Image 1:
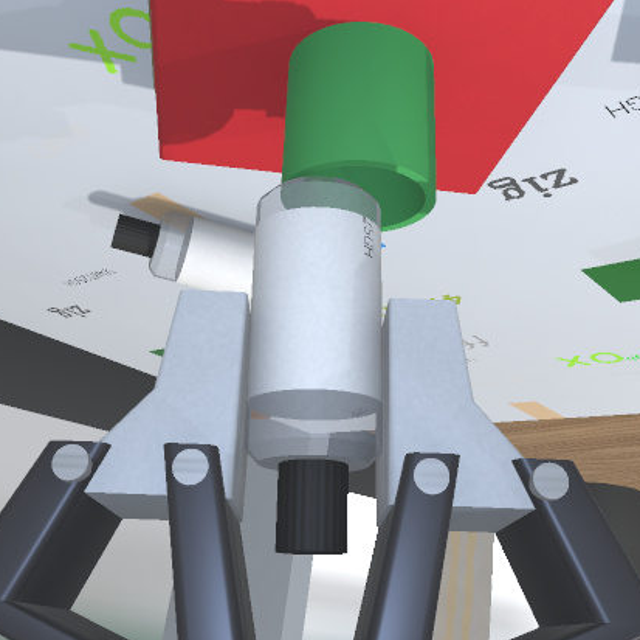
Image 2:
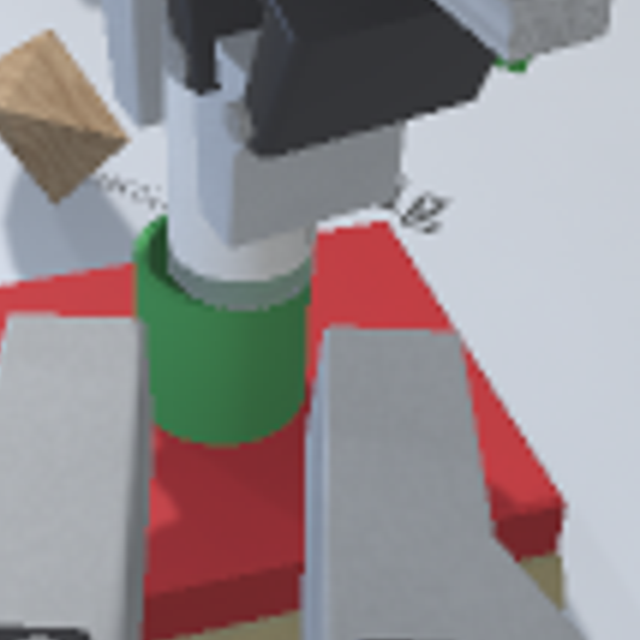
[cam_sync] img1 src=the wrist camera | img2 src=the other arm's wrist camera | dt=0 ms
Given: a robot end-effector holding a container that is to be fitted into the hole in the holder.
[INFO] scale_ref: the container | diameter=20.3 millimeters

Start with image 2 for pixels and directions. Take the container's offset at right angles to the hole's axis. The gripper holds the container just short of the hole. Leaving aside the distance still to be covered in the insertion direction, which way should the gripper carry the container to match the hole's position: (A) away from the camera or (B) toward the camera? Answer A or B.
A
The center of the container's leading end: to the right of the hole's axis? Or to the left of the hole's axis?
Right
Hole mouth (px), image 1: x=358, y=199
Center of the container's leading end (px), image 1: x=318, y=200
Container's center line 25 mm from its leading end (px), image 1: x=315, y=346
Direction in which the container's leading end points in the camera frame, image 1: [0.01, -0.92, 0.38]
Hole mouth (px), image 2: x=222, y=252
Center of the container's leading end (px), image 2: x=242, y=275
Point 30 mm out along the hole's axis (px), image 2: x=223, y=70
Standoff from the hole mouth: 0.3 mm
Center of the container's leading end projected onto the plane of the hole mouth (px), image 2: x=242, y=277
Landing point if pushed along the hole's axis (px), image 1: x=318, y=198
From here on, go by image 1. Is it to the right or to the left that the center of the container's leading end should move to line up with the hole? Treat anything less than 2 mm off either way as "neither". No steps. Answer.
Right
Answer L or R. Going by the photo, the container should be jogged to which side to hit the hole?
R
